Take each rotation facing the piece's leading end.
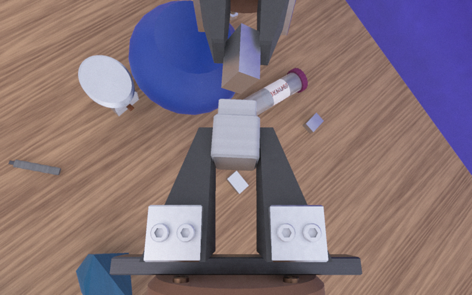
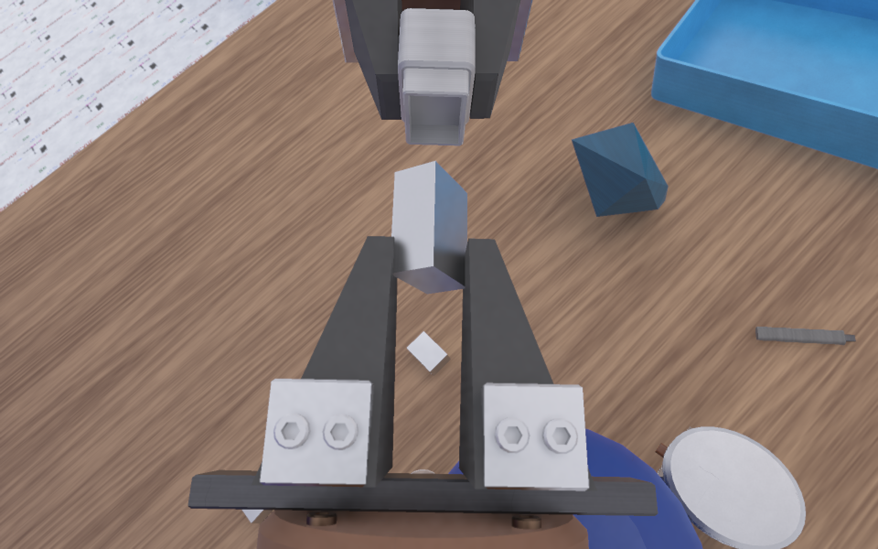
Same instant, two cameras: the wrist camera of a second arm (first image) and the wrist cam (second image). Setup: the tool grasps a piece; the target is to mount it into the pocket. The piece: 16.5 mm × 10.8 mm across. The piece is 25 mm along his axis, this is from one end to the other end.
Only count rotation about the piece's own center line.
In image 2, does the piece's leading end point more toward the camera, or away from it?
Away
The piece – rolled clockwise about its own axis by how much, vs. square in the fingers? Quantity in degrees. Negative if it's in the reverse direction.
30
